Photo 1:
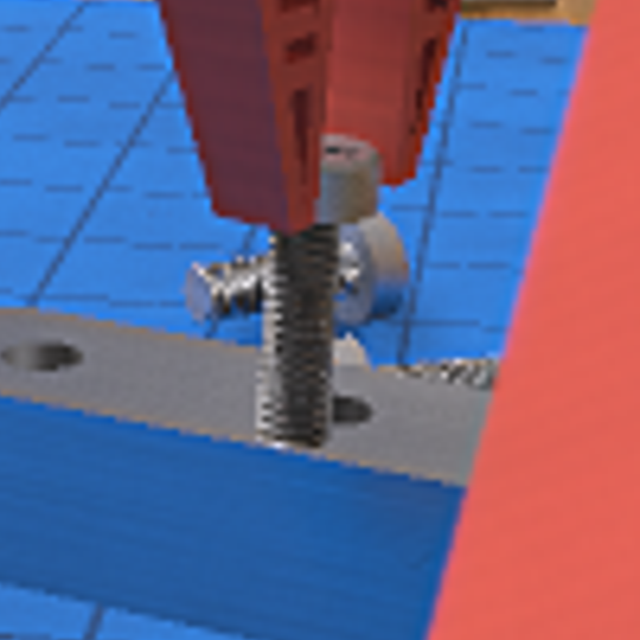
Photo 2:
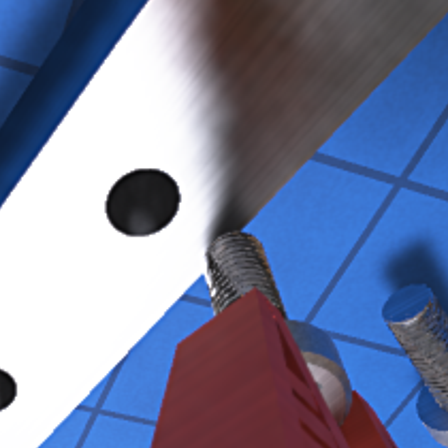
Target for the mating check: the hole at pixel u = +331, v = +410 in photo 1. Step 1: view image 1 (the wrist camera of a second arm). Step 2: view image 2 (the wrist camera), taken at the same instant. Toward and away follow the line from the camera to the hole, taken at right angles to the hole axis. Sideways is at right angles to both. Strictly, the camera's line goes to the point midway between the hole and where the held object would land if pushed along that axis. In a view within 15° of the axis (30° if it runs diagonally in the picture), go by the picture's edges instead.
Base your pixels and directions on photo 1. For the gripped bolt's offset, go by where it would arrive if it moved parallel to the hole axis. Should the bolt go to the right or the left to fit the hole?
It should go to the right.

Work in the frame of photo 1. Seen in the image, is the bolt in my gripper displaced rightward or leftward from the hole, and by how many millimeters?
Leftward, 4.0 mm

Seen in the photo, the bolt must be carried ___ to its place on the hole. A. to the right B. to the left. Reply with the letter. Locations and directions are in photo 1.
A

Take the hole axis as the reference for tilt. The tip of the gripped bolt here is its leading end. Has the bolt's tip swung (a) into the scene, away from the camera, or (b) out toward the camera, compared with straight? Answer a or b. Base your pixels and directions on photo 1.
b

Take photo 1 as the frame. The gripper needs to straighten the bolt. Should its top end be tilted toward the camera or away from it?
toward

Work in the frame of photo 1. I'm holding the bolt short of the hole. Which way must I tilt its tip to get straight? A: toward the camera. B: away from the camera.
B

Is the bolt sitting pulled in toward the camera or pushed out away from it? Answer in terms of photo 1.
Pulled in toward the camera, 13.3 mm.

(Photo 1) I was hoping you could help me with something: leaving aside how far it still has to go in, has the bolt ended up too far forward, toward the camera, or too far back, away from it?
forward
